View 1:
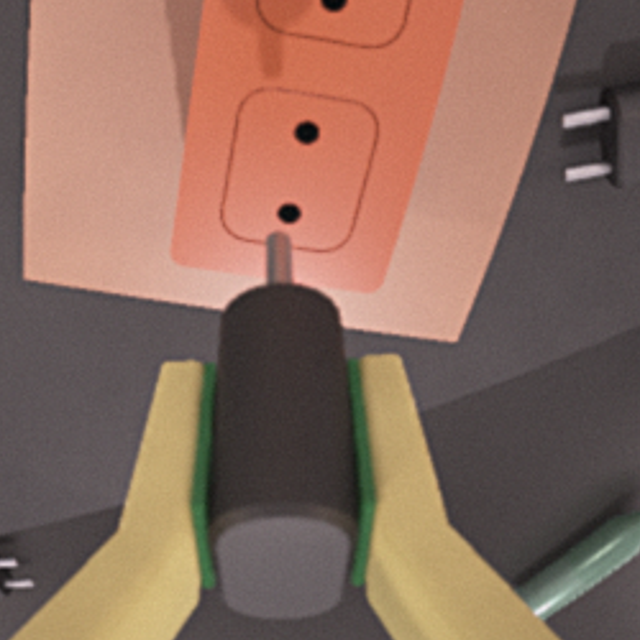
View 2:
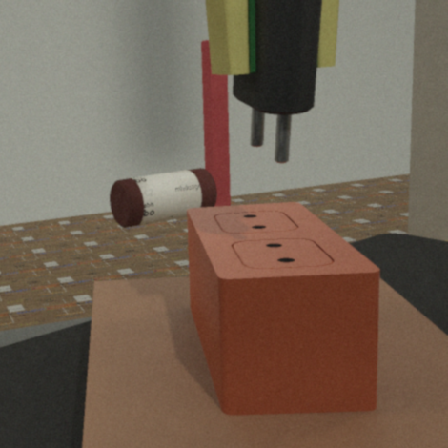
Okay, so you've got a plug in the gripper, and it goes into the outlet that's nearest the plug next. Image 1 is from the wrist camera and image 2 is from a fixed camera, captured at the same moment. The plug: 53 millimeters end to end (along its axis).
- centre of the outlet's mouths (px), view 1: [297, 174]
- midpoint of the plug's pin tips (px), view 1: [279, 281]
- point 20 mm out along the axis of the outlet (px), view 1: [303, 223]
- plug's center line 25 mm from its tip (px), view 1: [282, 399]
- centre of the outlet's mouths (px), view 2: [279, 252]
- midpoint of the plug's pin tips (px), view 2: [268, 153]
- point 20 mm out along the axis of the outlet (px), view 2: [279, 194]
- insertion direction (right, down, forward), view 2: [0.08, 0.97, 0.23]
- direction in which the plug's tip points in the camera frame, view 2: [0.06, 0.92, 0.38]
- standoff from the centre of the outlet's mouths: 34.6 mm
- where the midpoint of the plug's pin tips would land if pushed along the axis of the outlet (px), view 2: [269, 255]
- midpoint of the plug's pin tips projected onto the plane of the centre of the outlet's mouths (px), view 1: [275, 186]
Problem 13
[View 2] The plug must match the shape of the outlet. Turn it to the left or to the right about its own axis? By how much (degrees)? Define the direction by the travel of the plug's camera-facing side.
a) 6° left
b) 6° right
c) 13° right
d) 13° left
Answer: d
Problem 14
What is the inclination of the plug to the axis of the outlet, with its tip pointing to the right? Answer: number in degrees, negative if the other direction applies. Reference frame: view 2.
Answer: -4
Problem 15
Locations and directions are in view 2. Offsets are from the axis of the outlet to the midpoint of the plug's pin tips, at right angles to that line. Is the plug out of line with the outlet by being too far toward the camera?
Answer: Yes
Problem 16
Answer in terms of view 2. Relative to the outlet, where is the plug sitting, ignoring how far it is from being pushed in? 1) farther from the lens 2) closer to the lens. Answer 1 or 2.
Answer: 2
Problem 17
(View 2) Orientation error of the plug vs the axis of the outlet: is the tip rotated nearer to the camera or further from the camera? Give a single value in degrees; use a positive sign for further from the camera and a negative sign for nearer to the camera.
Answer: 8
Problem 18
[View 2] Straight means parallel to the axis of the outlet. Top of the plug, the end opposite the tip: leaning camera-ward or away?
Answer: Camera-ward
